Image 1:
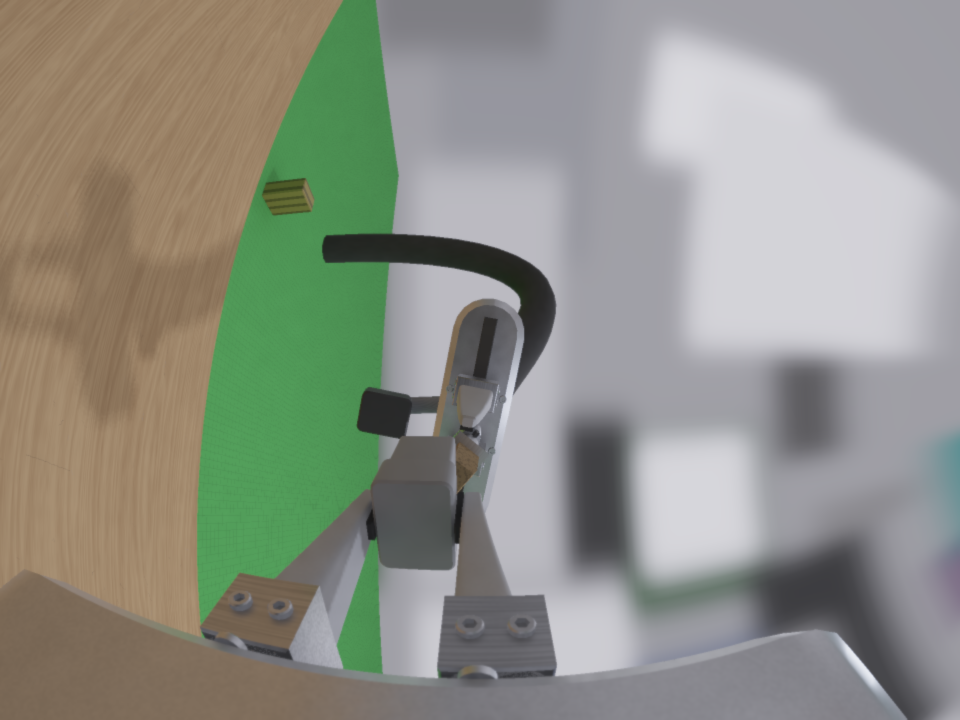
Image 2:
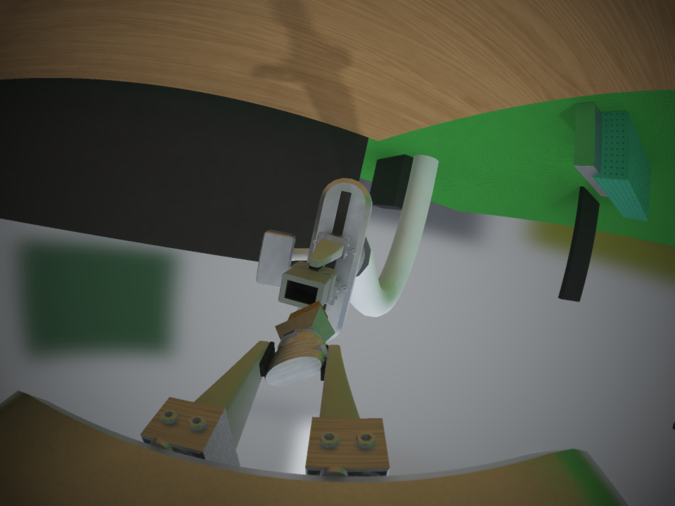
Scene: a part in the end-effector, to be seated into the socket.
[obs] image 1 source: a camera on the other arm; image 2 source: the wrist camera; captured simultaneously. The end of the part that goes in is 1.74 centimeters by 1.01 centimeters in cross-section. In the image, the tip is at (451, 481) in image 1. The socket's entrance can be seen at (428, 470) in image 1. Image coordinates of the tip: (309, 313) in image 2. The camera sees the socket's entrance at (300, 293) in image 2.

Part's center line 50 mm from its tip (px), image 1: (461, 446)
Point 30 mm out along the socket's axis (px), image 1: (437, 438)
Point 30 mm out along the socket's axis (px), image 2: (284, 309)
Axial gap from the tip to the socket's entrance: 10.1 mm
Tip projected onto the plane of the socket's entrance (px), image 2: (313, 307)
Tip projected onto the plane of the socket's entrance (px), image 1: (449, 494)
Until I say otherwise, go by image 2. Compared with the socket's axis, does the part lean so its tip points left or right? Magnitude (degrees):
Left, 7°
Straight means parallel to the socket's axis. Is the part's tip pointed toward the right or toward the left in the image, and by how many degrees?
Toward the left, 7°
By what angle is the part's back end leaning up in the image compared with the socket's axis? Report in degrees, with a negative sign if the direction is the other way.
-4
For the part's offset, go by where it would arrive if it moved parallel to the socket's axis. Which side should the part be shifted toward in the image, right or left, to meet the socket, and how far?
Left, 7.4 mm
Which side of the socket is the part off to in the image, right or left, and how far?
Right, 7.4 mm
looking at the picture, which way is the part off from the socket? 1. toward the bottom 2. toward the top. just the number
1
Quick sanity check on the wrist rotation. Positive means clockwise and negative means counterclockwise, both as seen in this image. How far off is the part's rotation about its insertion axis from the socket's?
-39°
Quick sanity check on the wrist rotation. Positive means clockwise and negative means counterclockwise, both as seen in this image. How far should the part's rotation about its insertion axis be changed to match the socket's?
39°
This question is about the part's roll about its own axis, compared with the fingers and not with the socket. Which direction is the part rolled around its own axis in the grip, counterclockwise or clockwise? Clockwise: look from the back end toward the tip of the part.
Counterclockwise
